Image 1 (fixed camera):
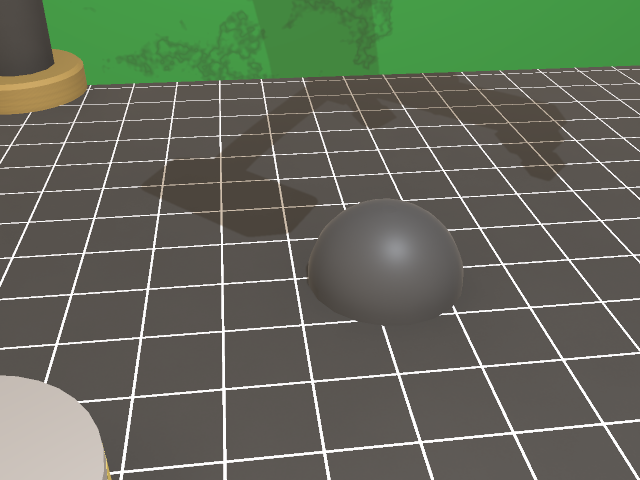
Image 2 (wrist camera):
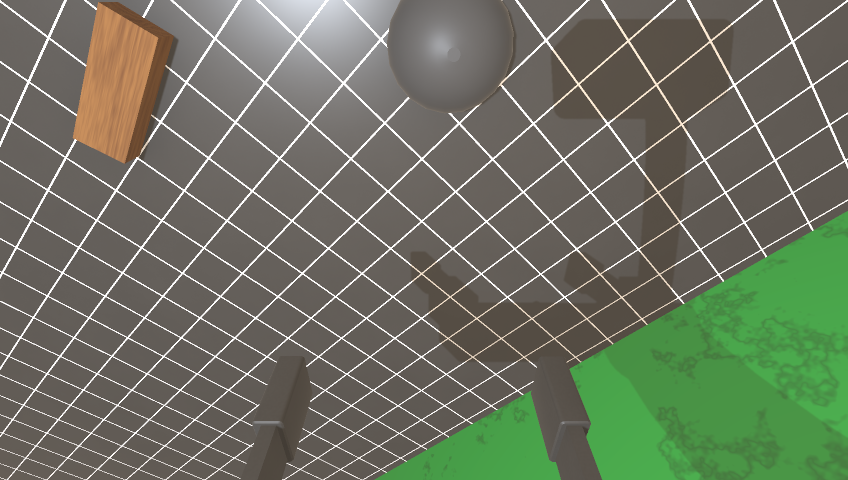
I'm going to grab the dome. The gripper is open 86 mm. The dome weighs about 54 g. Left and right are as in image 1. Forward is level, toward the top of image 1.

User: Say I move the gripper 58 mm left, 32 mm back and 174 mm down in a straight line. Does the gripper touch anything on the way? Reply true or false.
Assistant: true
